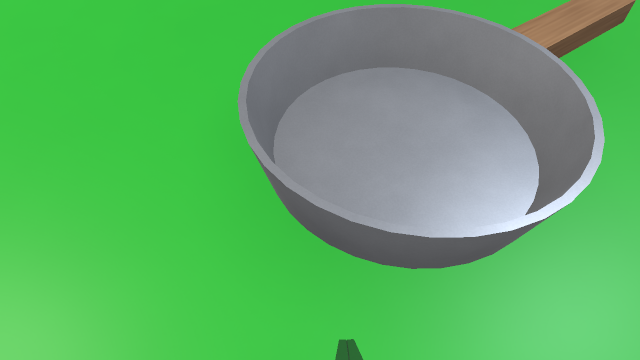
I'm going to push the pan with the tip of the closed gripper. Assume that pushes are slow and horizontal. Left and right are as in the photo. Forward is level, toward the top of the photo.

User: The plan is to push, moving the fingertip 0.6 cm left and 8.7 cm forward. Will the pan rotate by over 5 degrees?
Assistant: Yes.

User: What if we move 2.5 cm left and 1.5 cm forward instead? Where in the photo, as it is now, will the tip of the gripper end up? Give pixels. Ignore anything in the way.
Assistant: (268, 312)

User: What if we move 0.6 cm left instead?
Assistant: (327, 358)
